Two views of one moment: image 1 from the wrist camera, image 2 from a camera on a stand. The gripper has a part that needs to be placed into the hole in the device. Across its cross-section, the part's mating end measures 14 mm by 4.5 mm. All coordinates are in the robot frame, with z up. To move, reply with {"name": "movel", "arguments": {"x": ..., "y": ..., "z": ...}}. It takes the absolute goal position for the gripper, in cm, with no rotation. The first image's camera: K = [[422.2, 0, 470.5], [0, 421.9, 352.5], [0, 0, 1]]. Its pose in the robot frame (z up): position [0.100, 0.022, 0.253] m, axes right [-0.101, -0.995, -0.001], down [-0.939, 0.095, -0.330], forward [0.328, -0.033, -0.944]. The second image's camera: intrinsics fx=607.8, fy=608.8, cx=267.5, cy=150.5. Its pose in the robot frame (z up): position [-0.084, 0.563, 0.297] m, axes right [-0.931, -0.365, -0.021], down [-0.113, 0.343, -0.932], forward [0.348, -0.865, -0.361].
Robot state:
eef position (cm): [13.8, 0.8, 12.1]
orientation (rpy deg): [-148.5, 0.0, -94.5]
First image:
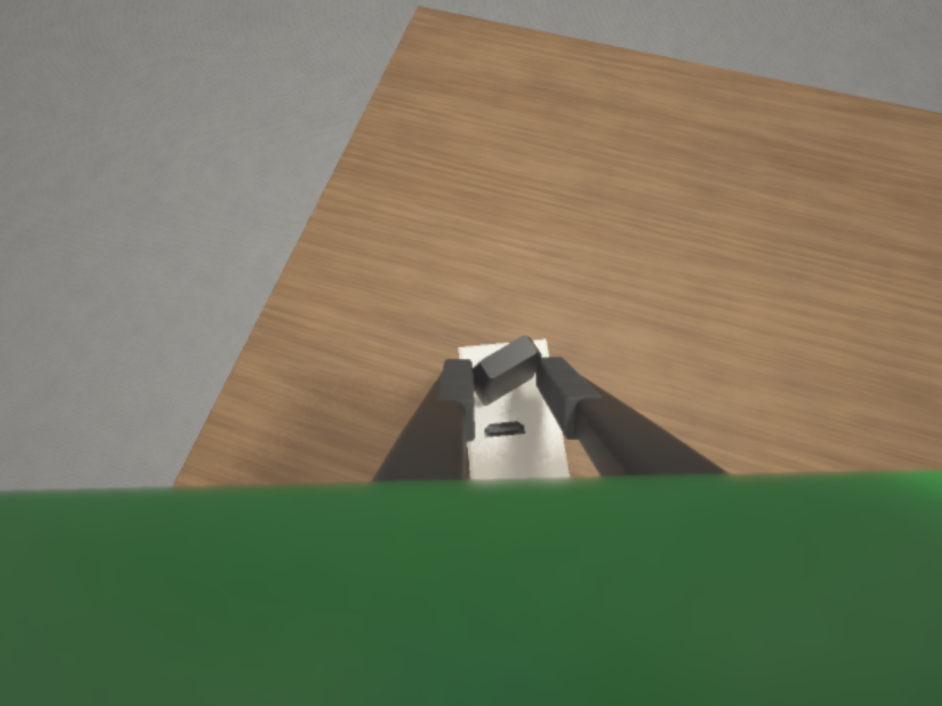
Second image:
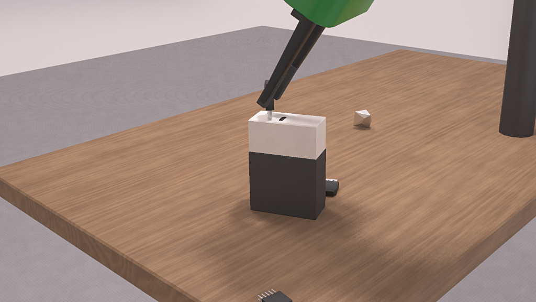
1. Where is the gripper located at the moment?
[13.8, 0.8, 12.1]
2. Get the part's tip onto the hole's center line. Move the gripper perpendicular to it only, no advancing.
{"name": "movel", "arguments": {"x": 12.4, "y": 0.9, "z": 12.1}}
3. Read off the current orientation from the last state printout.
[-148.5, 0.0, -94.5]
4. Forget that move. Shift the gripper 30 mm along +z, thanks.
{"name": "movel", "arguments": {"x": 13.8, "y": 0.8, "z": 15.1}}
